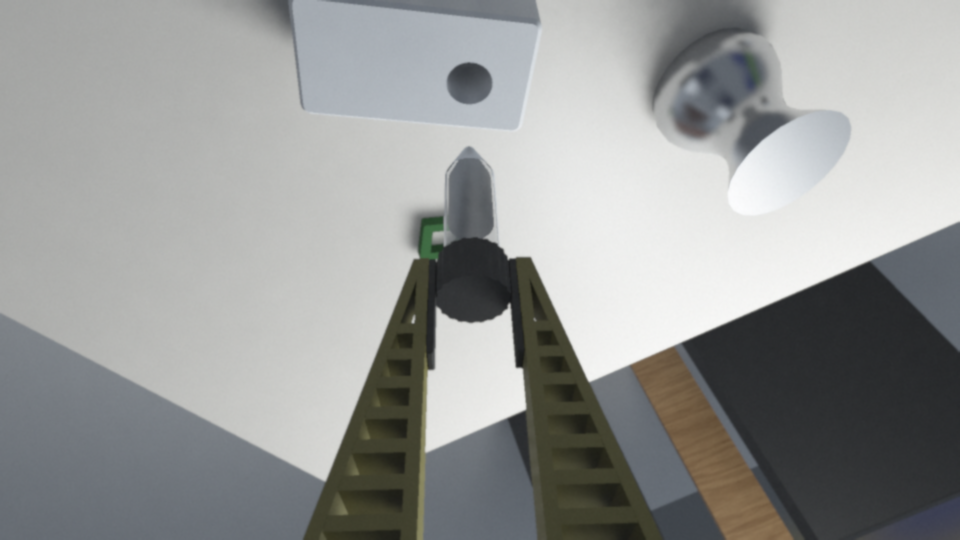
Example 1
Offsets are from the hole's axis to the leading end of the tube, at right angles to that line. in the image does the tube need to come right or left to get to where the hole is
right

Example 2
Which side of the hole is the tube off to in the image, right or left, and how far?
Left, 0.9 mm

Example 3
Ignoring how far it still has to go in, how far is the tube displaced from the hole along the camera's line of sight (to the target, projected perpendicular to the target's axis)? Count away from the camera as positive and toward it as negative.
+2.2 mm

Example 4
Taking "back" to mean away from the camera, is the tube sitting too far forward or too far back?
too far back

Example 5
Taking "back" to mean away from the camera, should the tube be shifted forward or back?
forward
